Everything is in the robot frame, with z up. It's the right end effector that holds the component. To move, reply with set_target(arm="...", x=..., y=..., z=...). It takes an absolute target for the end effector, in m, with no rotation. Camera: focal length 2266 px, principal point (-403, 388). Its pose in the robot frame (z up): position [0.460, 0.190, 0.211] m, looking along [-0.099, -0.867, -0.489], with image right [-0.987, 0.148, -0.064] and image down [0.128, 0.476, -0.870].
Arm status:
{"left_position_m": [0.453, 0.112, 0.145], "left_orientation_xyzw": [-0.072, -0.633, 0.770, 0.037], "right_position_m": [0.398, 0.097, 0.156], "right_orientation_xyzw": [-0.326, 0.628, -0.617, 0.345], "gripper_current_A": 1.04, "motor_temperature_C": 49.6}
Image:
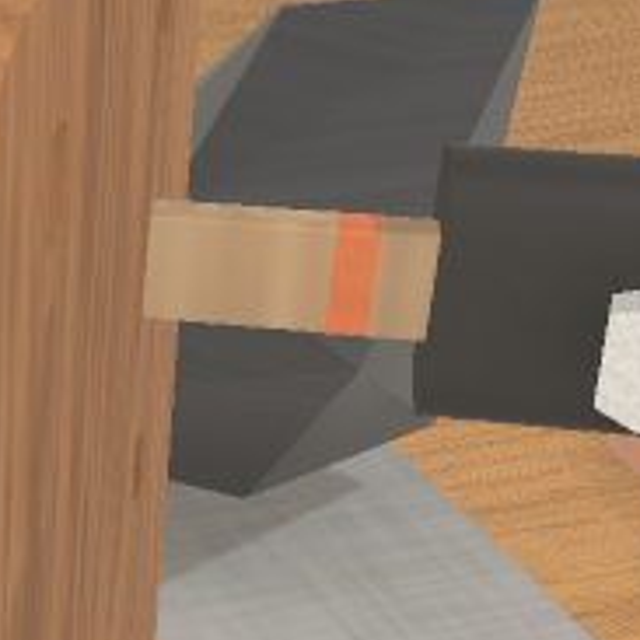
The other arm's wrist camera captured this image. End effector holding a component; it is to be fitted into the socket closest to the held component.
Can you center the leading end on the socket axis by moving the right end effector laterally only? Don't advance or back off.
set_target(arm="right", x=0.399, y=0.098, z=0.160)
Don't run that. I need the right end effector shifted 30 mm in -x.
set_target(arm="right", x=0.368, y=0.097, z=0.156)
